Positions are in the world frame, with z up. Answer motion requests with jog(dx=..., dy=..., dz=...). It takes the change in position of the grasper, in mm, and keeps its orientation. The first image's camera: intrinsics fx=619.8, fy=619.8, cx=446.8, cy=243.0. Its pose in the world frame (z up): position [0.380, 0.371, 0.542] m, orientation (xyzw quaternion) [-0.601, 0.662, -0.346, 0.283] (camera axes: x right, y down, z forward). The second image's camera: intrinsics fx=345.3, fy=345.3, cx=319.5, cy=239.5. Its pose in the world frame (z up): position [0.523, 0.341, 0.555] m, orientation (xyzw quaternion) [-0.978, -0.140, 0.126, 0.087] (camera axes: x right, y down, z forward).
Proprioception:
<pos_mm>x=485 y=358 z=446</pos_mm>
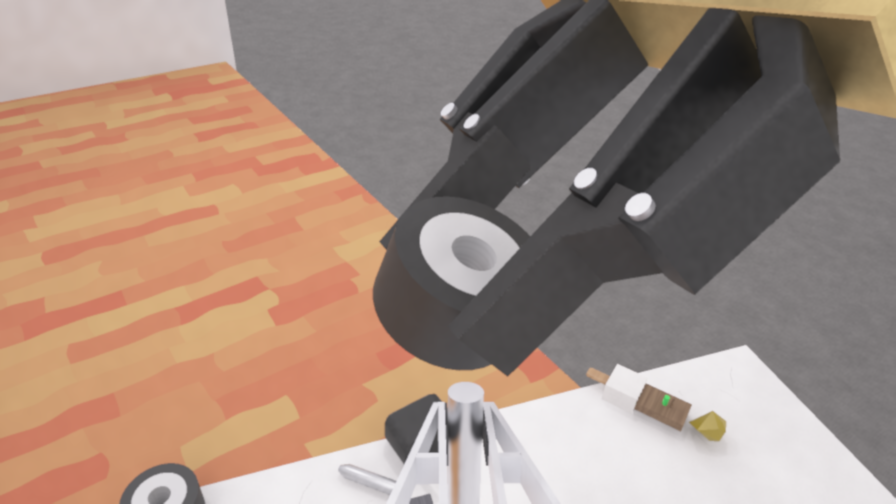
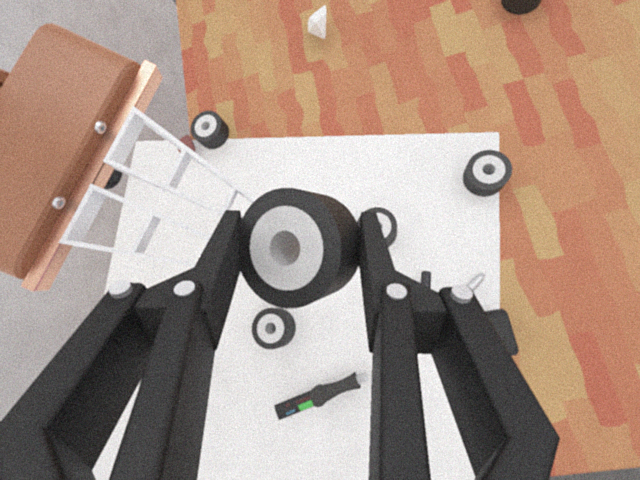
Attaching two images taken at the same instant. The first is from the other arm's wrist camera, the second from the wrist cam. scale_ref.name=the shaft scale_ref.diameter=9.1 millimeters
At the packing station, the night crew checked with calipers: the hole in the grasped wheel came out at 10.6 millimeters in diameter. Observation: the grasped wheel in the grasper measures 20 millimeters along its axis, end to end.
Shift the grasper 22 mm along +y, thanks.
jog(dx=0, dy=22, dz=0)
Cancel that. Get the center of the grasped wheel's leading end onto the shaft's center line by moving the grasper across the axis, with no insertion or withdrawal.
jog(dx=-1, dy=-5, dz=0)
